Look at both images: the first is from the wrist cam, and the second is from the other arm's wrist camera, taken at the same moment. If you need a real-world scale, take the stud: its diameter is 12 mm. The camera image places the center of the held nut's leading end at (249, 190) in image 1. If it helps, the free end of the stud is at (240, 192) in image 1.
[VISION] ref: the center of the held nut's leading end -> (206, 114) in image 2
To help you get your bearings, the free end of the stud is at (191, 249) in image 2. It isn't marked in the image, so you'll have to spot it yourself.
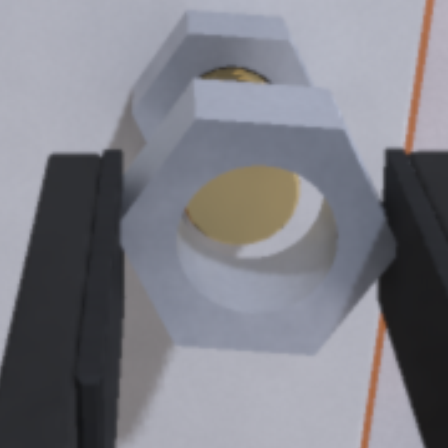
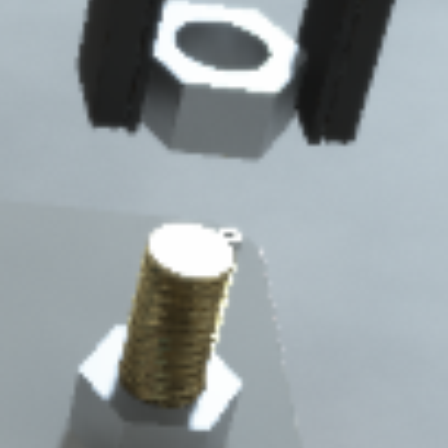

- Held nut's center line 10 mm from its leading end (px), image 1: (257, 239)
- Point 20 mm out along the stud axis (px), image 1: (252, 283)
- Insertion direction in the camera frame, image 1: [0.01, -0.35, 0.94]
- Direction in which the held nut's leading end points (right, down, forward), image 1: [0.01, -0.35, 0.94]
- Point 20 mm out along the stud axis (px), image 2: (222, 119)
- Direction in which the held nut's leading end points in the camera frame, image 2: [-0.19, 0.82, 0.54]
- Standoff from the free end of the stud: 16.2 mm
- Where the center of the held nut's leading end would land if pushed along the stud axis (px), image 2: (181, 217)
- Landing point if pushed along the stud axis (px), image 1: (240, 126)
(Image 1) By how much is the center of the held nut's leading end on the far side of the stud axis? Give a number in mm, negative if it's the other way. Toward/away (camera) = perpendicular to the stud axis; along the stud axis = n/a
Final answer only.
-6.7
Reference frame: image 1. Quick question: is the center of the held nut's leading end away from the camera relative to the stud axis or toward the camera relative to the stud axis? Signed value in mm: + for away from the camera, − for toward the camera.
-6.7
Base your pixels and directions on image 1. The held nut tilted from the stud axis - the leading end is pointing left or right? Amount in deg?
0.0°
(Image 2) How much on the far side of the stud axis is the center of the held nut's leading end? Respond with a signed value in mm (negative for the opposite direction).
6.4
